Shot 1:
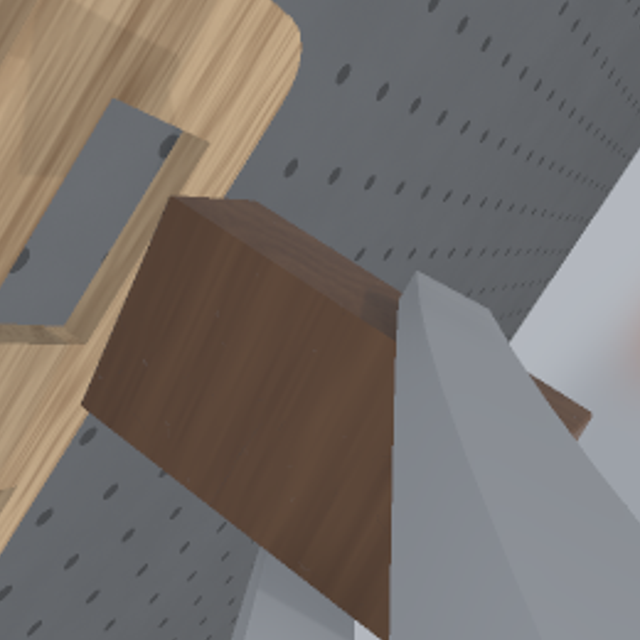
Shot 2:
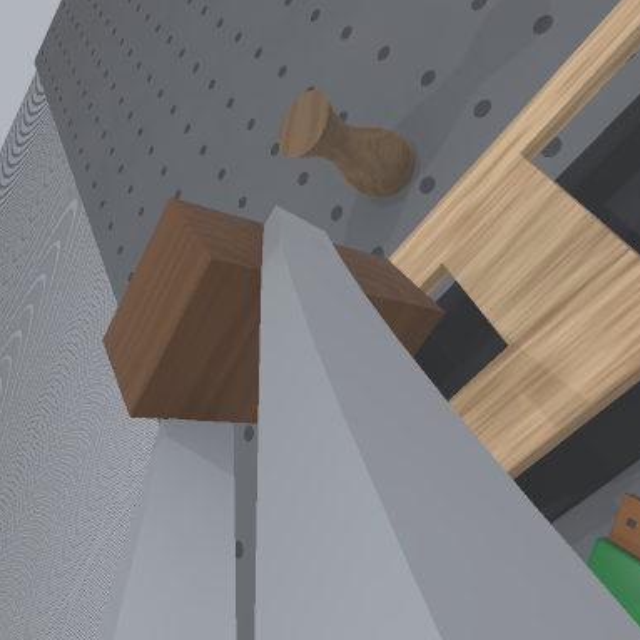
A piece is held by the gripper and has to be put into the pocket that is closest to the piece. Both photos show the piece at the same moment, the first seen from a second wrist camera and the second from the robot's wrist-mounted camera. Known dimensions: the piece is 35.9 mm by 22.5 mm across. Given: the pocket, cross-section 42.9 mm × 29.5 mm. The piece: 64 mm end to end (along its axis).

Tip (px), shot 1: (169,298)
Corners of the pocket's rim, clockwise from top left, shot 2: (442,262), (508,345), (390,453), (343,366)
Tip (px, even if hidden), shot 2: (377,342)
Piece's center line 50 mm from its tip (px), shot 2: (209,314)
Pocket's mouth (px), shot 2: (416,357)
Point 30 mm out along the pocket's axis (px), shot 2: (337,336)
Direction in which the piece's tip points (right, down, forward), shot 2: [0.80, 0.21, 0.57]
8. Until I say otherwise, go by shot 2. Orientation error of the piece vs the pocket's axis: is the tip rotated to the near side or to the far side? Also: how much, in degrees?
Near side, 1 degree
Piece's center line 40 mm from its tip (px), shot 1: (371,439)
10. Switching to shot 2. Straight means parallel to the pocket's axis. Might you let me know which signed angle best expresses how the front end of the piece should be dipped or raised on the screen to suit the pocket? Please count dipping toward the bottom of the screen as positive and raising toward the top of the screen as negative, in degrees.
+4°
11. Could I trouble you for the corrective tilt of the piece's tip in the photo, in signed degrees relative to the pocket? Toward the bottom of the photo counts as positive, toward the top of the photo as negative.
+4°
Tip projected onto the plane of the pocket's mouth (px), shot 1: (96,241)
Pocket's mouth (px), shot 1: (97,235)
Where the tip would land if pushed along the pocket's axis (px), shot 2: (418,353)
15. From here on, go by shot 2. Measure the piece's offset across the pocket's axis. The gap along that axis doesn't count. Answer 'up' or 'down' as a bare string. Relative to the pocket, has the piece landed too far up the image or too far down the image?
up
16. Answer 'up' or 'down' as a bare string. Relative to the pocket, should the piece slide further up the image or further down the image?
down
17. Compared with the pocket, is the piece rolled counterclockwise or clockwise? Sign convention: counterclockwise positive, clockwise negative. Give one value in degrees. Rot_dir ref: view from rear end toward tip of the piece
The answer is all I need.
9
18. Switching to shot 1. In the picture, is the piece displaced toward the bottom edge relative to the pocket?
Yes
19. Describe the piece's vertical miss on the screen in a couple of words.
Too far down
